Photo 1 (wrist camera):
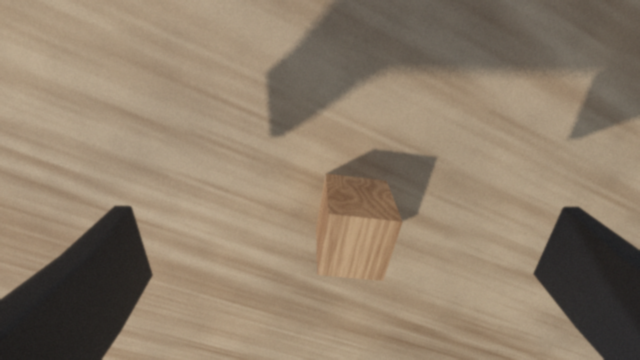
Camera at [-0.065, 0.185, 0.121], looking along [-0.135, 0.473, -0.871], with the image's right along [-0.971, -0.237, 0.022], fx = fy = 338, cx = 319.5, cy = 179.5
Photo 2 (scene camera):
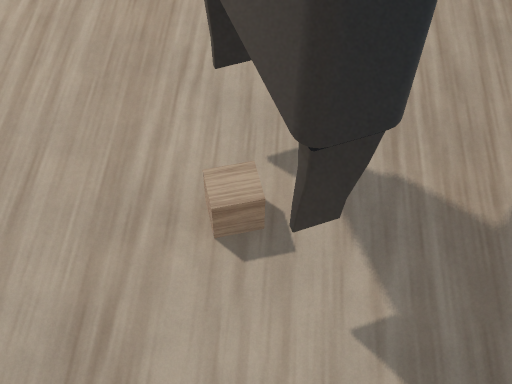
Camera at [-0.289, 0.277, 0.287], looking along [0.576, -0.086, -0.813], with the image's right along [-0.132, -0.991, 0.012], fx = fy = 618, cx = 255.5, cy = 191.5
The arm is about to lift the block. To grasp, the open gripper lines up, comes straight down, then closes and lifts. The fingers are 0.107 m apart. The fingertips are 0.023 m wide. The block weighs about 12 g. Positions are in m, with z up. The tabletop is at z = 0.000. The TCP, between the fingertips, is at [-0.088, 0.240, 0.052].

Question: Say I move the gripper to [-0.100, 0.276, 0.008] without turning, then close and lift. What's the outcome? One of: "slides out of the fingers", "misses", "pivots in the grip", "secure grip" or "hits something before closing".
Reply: secure grip
